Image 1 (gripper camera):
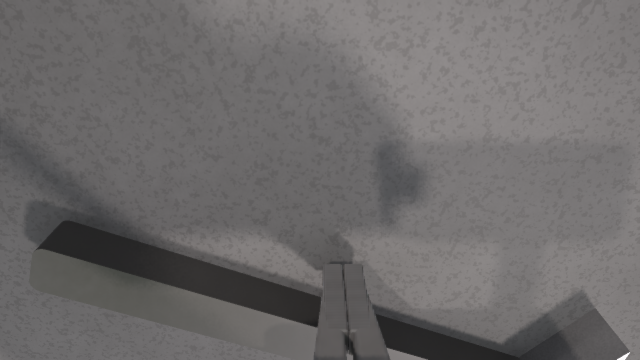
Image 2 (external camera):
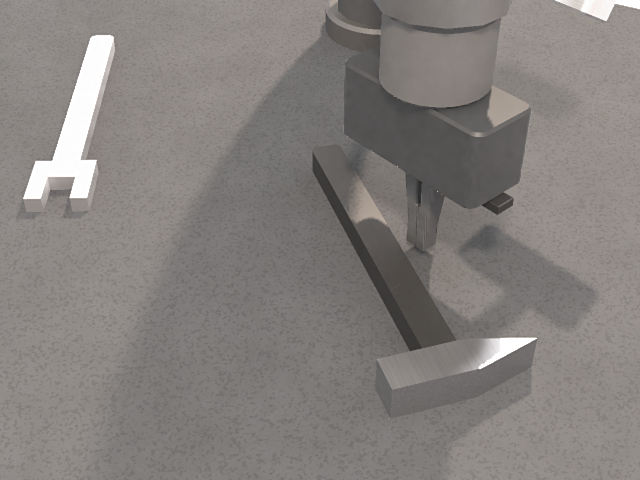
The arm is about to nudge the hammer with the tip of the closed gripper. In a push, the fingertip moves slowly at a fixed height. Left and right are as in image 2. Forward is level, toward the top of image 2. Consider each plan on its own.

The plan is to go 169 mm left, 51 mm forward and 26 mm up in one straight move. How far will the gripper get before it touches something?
About 13 mm

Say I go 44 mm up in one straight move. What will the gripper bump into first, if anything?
Nothing

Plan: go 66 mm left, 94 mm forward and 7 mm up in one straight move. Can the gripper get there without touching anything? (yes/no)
no

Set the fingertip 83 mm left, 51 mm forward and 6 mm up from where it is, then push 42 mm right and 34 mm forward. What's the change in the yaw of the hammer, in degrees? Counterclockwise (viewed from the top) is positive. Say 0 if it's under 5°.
-10

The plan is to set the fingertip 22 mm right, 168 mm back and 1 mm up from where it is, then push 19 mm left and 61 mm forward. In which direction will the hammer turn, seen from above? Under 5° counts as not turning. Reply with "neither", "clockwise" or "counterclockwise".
neither

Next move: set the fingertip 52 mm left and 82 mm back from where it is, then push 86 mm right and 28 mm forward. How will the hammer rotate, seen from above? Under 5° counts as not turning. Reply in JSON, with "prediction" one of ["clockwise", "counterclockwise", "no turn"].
{"prediction": "clockwise"}

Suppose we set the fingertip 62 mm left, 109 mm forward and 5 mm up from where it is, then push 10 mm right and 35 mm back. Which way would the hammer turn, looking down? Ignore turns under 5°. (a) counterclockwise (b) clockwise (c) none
c

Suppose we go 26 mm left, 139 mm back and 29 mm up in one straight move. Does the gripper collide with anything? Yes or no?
Yes

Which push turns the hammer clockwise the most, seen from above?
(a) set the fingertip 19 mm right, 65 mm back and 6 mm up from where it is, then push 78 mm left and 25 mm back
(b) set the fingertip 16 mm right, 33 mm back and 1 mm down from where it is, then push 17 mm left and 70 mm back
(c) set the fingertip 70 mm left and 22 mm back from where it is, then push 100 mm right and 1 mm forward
(c)
